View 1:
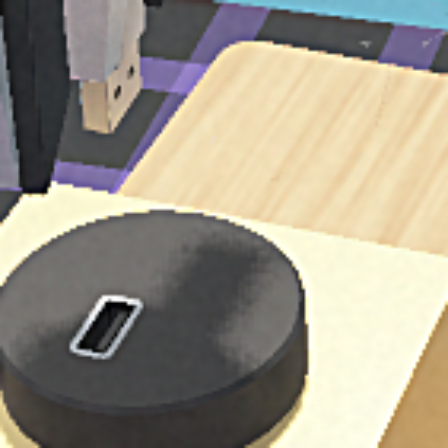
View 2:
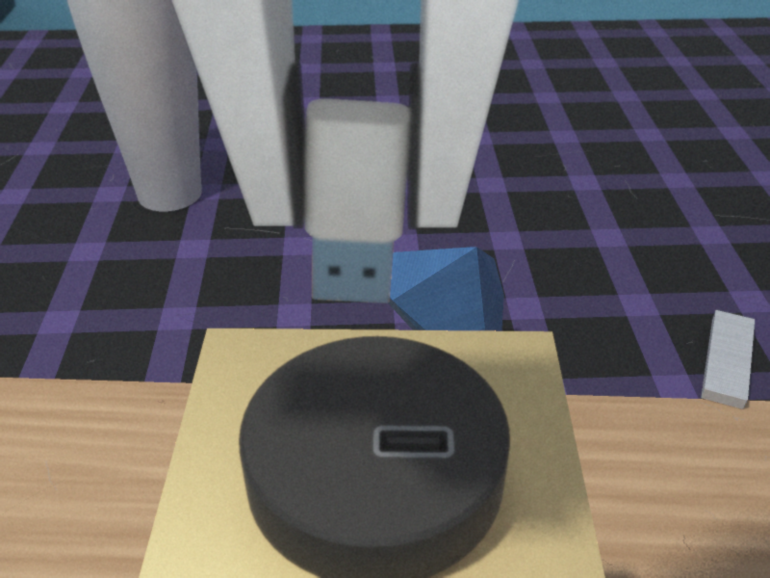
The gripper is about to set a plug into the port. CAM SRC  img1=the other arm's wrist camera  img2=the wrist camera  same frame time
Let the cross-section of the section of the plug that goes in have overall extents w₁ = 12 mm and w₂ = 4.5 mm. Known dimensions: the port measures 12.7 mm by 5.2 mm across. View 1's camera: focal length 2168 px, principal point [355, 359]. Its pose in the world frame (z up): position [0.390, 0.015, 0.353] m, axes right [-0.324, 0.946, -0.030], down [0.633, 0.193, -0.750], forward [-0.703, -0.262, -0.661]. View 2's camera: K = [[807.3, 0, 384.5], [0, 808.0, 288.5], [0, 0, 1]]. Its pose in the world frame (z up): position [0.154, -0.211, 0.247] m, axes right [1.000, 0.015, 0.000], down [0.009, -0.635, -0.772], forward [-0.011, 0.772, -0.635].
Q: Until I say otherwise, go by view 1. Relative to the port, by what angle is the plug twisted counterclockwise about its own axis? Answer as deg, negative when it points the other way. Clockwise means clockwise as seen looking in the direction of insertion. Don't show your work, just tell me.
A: 0
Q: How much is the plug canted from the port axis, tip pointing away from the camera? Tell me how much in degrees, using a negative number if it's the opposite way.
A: 5
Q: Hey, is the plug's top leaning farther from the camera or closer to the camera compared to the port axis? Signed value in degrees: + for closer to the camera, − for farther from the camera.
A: 5
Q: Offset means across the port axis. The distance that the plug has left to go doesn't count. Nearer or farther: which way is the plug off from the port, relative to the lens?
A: Farther
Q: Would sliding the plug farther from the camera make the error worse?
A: Yes
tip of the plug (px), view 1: [112, 108]
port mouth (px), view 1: [106, 326]
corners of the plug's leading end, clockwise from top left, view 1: [114, 81], [142, 88], [110, 135], [83, 129]
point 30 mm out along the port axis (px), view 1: [85, 174]
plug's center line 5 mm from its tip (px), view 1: [110, 82]
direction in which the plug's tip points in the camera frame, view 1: [-0.02, 0.70, 0.72]
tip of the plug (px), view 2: [351, 293]
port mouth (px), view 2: [413, 441]
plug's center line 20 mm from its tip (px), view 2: [355, 180]
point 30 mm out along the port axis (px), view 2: [417, 319]
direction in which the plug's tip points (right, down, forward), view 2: [-0.06, 0.81, 0.58]
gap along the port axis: 35.0 mm
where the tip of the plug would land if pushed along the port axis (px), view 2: [356, 439]
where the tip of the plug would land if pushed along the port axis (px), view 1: [135, 286]
